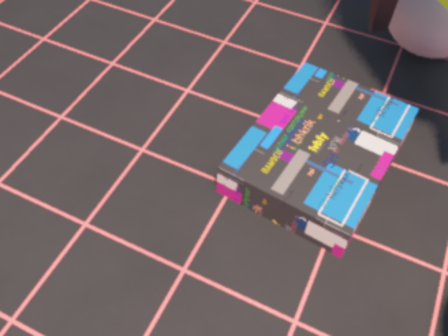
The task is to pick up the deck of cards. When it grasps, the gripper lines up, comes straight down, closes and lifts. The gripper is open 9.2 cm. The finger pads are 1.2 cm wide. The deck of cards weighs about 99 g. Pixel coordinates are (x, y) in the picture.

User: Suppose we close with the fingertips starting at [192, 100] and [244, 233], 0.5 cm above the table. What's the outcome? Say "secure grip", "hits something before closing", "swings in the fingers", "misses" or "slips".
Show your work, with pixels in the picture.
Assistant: Way in: clear.
The fingers overlap it by 1.5 cm from their tips.
They meet a corner or a slope.
That's too steep for friction to hold.
Answer: slips
